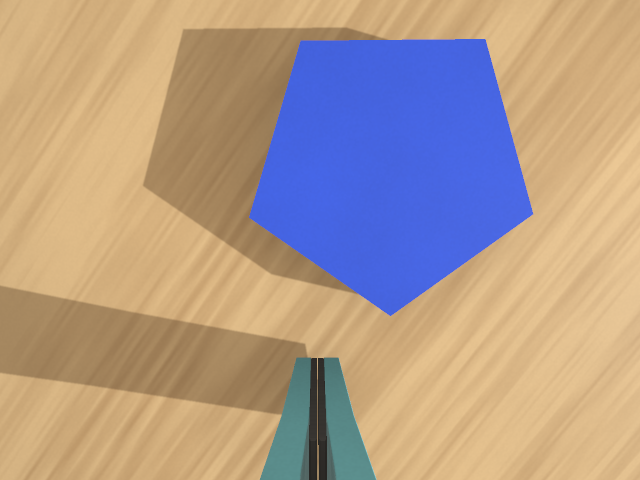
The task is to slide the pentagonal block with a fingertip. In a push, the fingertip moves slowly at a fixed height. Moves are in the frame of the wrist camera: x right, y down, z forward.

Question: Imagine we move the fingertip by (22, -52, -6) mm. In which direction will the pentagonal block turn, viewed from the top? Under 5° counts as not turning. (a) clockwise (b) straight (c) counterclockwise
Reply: c

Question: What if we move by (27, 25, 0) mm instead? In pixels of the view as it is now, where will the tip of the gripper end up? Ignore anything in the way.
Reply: (410, 477)

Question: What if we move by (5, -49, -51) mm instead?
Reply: (346, 204)
